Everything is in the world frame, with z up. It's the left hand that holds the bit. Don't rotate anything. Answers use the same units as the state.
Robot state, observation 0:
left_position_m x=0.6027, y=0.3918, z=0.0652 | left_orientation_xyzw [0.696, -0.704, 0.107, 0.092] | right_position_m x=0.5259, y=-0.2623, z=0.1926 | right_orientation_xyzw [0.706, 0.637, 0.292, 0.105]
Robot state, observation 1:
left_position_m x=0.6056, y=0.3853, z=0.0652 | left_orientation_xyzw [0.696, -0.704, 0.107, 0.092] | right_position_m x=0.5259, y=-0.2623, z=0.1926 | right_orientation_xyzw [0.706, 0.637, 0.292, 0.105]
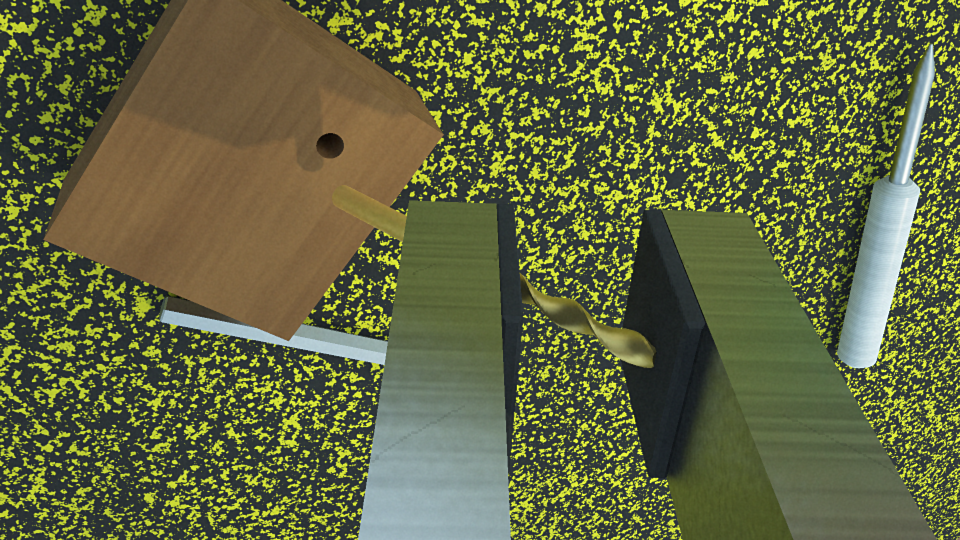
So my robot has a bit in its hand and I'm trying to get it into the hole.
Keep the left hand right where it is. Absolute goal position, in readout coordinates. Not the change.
x=0.6056, y=0.3853, z=0.0652
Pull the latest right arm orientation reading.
[0.706, 0.637, 0.292, 0.105]
